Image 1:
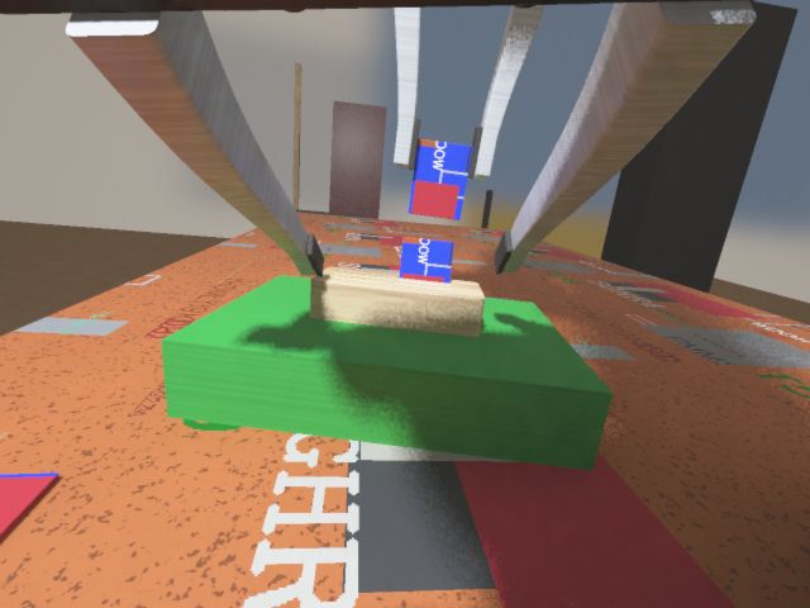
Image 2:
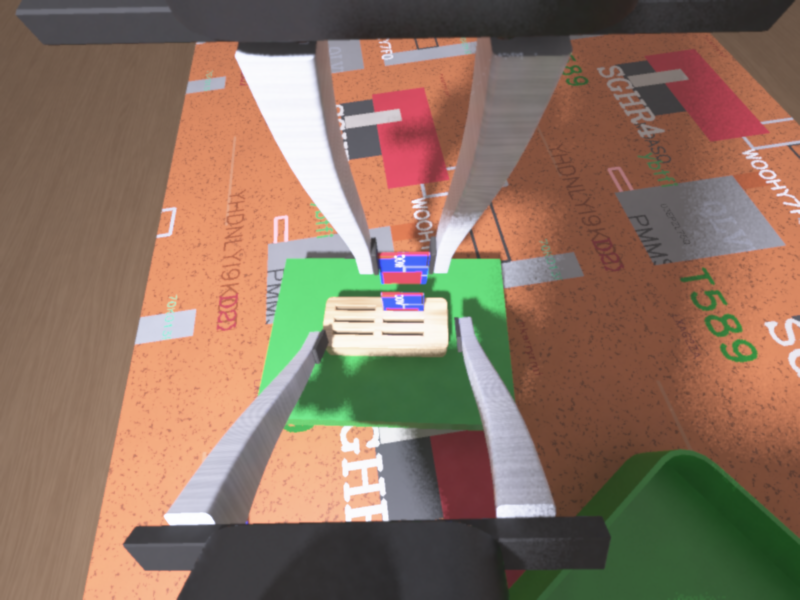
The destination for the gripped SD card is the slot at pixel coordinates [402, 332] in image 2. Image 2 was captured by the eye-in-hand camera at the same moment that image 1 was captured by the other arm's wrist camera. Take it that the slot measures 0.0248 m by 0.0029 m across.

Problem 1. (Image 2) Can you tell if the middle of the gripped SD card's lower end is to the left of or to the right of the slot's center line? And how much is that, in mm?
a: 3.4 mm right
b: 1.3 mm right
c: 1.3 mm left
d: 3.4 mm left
a
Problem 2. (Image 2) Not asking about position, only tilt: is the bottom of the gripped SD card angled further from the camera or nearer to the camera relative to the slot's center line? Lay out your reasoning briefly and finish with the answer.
Bottom at [403, 281]
30 mm back along its center line: [403, 256]
If it were straight, that would be at [400, 250]
The difference has a component of 5.6 px nearer to the camera
At about 1.81 px/mm, that's 5.6 / 1.81 = 3.1 mm
Its upper end leans asin(3.1 / 30) = 6° that way, so its bottom points further from the camera
=> further
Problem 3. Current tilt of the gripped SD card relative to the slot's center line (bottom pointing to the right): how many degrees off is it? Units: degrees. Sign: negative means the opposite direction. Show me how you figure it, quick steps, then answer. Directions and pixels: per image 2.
Bottom at [403, 281]
30 mm back along its center line: [403, 256]
If it were straight, that would be at [400, 250]
The difference has a component of 2.0 px to the right
At about 2.16 px/mm, that's 2.0 / 2.16 = 0.9 mm
Its upper end leans asin(0.9 / 30) = 2° that way, so its bottom points to the left
=> -2
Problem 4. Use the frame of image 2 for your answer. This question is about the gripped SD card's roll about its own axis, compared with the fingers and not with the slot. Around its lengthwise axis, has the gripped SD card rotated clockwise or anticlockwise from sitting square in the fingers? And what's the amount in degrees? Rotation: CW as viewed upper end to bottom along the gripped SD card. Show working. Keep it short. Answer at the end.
Across its bottom, its midline runs from [381, 282] to [425, 281]
Square in the fingers, that would run from [381, 282] to [425, 281]
So it's rolled about 0°
=> 0 deg
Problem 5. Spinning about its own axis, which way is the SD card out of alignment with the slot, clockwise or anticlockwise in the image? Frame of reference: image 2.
It's out anticlockwise.
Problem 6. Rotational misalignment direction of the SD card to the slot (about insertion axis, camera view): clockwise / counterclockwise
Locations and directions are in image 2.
counterclockwise
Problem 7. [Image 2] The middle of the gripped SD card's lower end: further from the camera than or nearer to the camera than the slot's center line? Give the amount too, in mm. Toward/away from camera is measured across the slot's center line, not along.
further, 17.7 mm
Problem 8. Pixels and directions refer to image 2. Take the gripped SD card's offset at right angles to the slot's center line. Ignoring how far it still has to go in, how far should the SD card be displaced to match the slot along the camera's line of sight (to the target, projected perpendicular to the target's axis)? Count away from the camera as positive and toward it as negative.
-17.7 mm
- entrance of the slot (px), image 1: [423, 287]
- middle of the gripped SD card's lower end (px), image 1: [433, 216]
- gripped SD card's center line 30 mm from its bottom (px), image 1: [444, 147]
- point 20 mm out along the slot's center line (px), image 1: [428, 242]
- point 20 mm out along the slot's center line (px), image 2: [401, 319]
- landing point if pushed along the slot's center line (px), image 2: [405, 305]
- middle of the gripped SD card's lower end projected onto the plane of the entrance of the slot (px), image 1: [426, 279]
